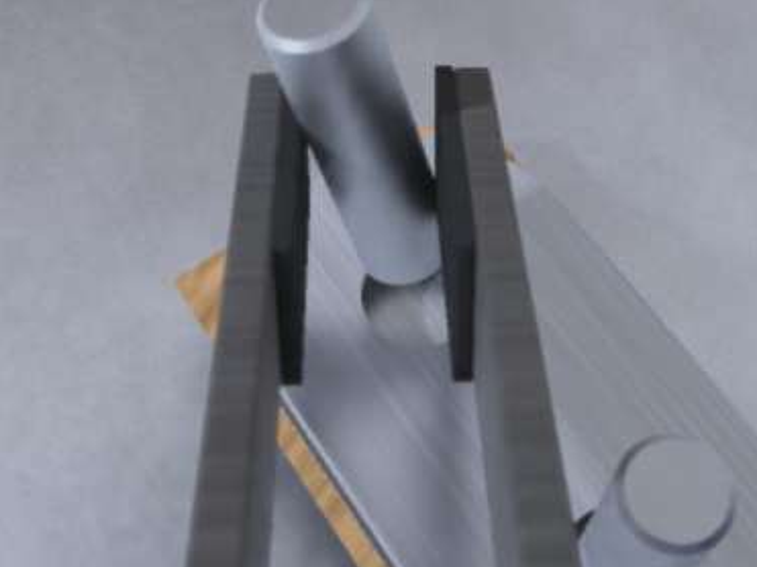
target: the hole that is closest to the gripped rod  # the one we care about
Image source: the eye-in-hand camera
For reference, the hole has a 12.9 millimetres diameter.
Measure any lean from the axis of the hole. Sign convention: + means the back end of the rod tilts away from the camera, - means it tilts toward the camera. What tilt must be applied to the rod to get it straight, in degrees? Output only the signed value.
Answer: -9.4

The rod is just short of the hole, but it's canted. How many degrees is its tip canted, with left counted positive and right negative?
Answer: -13.5°

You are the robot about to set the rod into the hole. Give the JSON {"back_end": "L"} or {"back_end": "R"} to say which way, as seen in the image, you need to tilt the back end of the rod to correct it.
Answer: {"back_end": "R"}

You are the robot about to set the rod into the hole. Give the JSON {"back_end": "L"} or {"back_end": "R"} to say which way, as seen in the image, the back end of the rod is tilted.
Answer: {"back_end": "L"}

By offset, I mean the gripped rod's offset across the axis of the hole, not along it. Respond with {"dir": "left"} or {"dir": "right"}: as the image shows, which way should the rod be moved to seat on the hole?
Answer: {"dir": "right"}

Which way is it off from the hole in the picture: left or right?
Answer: Left
